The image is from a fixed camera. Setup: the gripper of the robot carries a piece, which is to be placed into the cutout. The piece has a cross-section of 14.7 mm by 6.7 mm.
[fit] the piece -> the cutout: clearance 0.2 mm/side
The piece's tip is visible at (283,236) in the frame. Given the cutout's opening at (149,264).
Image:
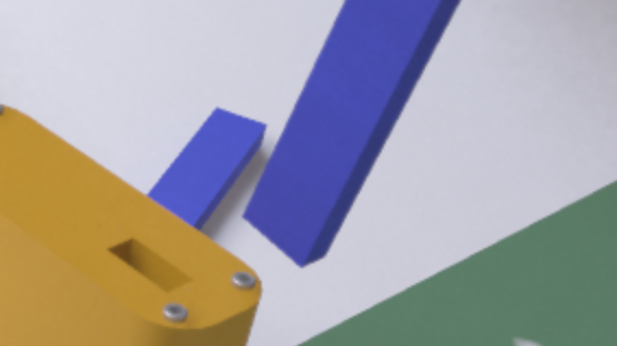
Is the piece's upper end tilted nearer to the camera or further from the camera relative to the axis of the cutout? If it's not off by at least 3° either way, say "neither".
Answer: Nearer
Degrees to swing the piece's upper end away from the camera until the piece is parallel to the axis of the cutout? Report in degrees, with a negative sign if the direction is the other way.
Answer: 5
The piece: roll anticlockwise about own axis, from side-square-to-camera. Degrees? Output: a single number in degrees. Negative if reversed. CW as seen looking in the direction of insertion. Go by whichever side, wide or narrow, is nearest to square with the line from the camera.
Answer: -26
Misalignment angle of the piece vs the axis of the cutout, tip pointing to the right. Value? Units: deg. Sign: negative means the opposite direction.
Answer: -8
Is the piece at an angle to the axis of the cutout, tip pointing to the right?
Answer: No
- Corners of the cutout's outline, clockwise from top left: (106,249), (133,237), (194,280), (166,292)
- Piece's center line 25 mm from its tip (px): (336,130)
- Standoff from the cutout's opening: 9 mm
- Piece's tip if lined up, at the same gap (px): (159,225)
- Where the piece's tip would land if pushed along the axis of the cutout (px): (271,275)
